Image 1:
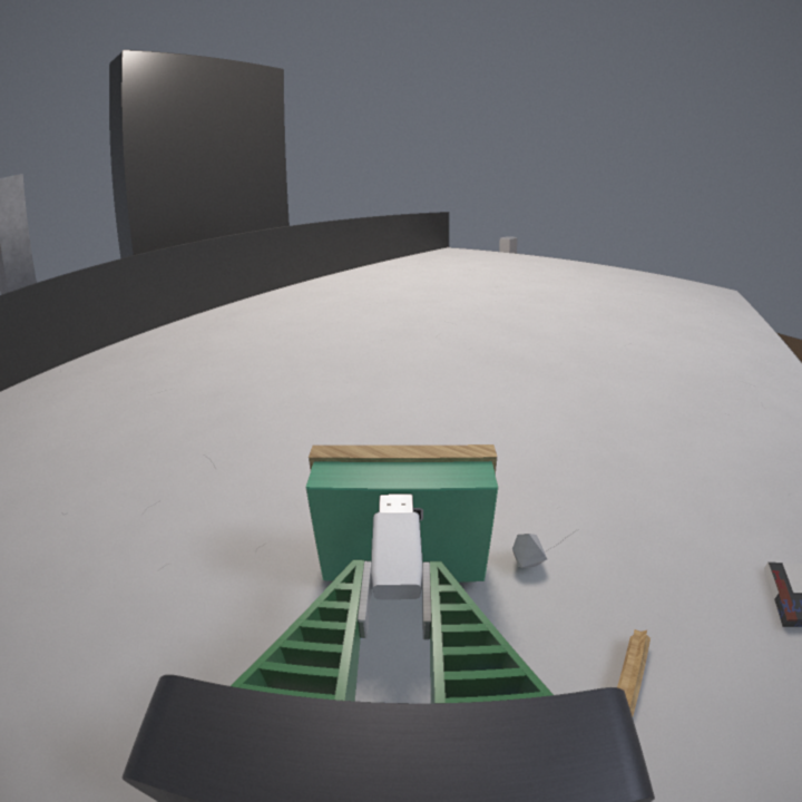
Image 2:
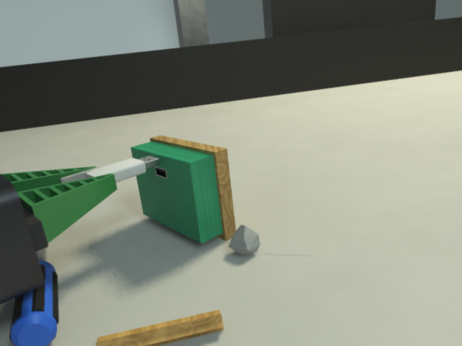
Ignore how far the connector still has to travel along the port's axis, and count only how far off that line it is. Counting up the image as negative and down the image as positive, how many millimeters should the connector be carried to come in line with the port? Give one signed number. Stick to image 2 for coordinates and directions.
+9 mm
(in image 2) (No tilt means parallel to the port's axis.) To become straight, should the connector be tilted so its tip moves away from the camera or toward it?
It should be tilted so its tip moves toward the camera.
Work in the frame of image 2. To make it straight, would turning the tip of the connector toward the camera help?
Yes
